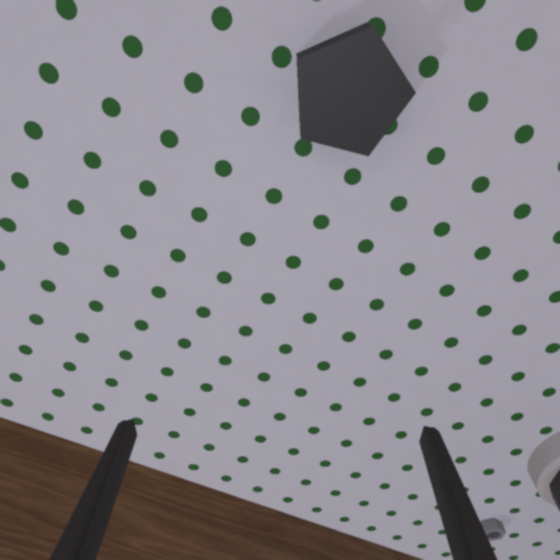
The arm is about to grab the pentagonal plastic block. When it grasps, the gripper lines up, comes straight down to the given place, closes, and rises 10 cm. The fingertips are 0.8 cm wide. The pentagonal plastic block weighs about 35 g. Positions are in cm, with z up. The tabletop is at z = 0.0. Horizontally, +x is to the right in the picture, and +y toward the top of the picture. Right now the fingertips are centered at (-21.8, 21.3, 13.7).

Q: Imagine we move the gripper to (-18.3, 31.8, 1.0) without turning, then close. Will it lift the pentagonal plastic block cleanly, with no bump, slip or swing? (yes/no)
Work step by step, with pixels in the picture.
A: Open fingertips: (260, 18) and (470, 22)
Their height above the table: 1.0 cm
Way in: clear.
The fingers overlap it by 1.1 cm from their tips.
They only catch its edge, so the first finger pushes it aside.
Answer: no
